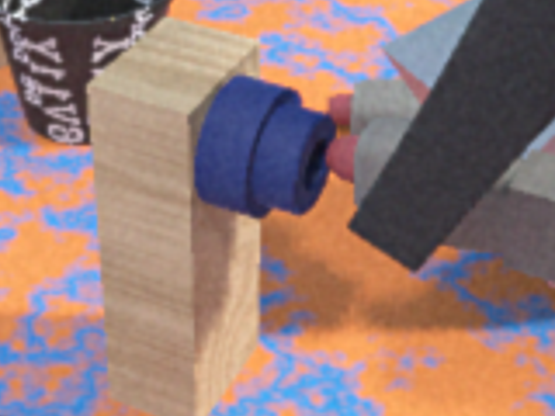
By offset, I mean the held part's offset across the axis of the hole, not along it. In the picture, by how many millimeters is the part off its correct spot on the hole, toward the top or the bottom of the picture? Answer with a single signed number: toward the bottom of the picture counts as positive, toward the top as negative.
-2.2 mm
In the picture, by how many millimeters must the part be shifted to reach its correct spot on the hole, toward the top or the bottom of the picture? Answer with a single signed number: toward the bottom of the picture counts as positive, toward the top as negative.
+2.2 mm
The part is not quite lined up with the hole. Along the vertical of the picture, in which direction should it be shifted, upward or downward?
Downward
